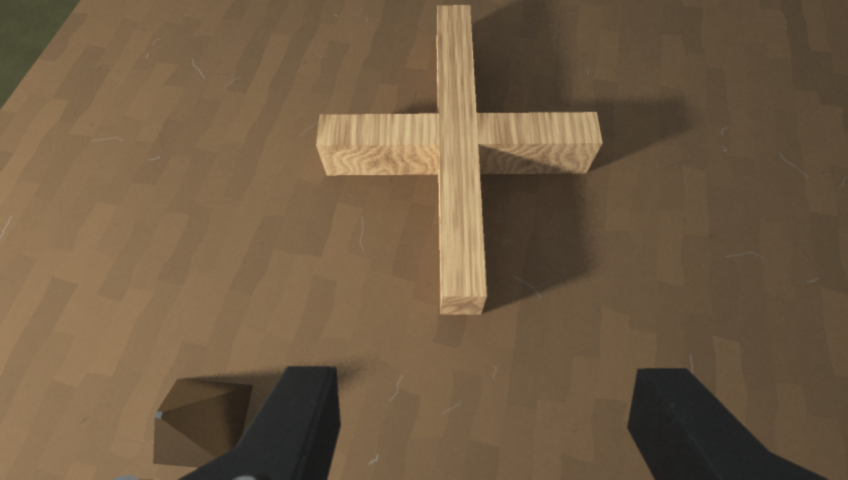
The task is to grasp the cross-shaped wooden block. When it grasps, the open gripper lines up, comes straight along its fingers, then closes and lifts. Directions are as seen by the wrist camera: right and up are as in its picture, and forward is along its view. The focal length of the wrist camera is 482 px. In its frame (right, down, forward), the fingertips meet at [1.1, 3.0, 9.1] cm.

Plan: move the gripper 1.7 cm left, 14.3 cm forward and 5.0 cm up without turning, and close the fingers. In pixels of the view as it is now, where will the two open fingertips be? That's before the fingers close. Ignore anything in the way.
[356, 197] and [469, 198]

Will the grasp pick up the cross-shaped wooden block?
No

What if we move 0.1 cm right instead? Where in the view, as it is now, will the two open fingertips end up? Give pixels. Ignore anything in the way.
[345, 396] and [637, 398]

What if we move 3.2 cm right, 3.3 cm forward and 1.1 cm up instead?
[487, 314] and [702, 314]

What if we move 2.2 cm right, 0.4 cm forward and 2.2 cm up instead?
[452, 276] and [733, 277]

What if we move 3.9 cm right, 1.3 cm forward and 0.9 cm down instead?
[532, 418] and [789, 419]
